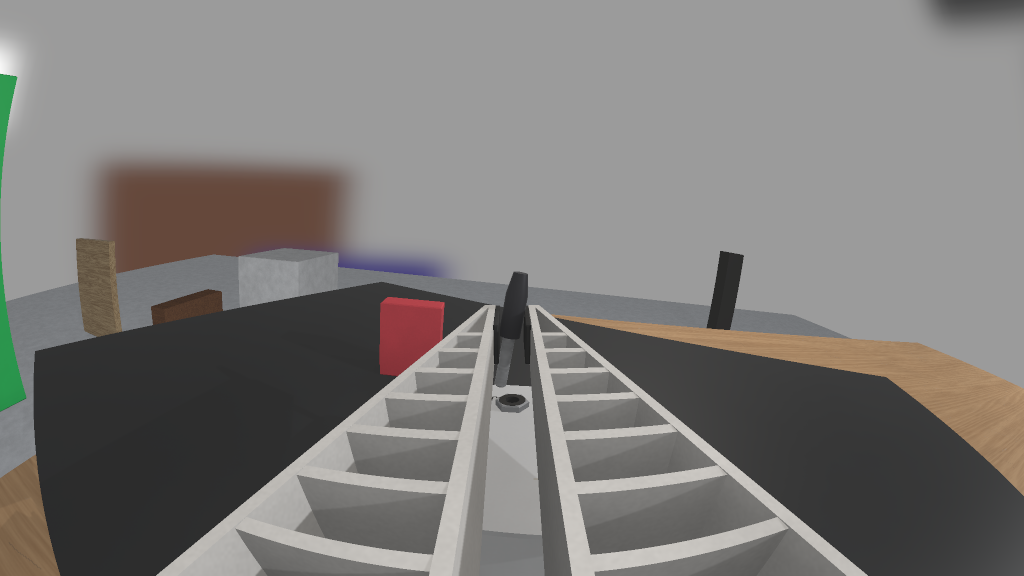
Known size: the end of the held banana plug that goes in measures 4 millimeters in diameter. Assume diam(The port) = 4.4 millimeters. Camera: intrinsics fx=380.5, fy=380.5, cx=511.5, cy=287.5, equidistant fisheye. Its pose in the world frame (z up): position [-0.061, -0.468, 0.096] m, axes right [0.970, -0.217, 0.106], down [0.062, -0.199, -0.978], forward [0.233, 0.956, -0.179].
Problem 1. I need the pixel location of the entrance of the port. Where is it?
[512, 399]
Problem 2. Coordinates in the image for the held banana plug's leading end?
[500, 385]
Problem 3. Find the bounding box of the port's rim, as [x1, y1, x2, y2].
[505, 396, 519, 402]
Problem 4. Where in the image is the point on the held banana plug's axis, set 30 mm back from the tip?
[515, 299]
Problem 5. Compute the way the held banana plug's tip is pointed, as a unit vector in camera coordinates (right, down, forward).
[-0.18, 0.97, 0.17]
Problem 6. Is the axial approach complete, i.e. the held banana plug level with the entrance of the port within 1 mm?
Yes
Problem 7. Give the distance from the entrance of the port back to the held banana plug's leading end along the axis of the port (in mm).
0.4 mm
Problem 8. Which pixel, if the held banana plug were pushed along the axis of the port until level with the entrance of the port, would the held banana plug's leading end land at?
[500, 386]
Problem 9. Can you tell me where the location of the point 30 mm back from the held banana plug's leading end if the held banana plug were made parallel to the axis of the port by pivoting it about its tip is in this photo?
[499, 298]
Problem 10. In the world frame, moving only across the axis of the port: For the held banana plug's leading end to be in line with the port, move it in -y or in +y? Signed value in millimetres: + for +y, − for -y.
-10.5
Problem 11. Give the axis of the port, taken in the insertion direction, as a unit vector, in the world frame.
[0.10, -0.03, -0.99]
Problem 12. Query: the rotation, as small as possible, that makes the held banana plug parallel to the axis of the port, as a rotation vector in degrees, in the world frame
[-3, -9, 0]
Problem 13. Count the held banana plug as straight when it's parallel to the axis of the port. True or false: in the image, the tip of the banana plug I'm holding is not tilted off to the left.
False
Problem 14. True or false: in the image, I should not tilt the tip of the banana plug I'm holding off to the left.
True
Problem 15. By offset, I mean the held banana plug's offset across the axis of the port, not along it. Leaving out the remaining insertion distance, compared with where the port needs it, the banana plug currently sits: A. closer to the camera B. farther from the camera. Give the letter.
B
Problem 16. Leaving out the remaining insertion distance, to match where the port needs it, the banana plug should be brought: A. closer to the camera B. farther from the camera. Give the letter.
A
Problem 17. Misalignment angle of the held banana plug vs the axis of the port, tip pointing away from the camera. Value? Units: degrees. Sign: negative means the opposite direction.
0.6
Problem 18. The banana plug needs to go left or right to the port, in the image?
Right
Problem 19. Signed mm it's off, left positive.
4.0 mm
